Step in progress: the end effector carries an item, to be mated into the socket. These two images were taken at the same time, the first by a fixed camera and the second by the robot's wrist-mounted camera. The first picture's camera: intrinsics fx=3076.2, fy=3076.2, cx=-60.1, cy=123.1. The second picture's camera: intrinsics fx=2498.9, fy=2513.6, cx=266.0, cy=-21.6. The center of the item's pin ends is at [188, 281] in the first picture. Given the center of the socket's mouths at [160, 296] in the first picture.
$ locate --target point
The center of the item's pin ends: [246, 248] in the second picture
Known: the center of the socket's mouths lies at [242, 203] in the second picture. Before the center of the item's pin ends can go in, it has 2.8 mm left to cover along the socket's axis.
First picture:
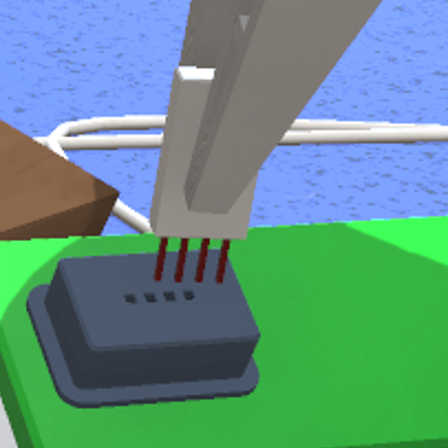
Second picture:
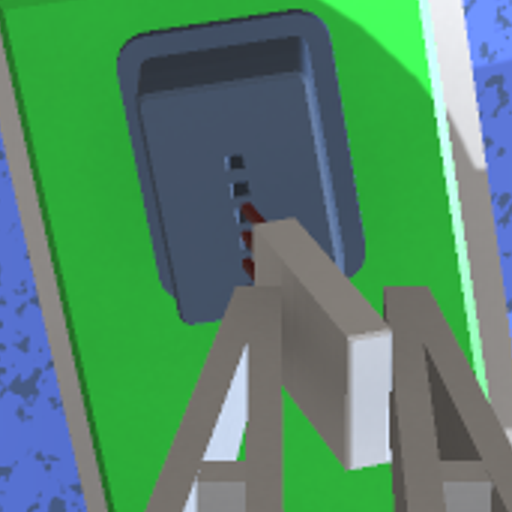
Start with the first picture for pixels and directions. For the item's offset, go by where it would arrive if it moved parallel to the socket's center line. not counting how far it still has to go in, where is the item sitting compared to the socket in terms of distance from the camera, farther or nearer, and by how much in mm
farther, 1.5 mm

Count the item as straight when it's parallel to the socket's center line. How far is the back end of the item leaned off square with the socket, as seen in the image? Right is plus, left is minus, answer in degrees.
-11°

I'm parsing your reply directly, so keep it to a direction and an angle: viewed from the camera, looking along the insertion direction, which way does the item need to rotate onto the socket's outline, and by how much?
counterclockwise 9°

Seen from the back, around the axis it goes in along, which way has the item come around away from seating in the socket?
Clockwise

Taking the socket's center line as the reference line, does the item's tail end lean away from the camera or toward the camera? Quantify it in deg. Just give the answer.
Away, 17°

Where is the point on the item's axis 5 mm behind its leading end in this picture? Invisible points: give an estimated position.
[194, 244]

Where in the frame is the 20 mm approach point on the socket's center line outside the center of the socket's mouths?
[205, 184]

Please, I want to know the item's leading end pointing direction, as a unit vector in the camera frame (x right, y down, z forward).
[-0.12, 0.90, 0.43]

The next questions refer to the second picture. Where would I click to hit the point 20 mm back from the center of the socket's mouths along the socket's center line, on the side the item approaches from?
[240, 325]

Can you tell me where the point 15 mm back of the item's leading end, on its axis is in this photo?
[310, 328]

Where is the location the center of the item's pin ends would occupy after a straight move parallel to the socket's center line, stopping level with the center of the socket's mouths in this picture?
[246, 232]

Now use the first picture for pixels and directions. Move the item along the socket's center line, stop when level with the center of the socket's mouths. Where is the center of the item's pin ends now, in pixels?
[181, 296]
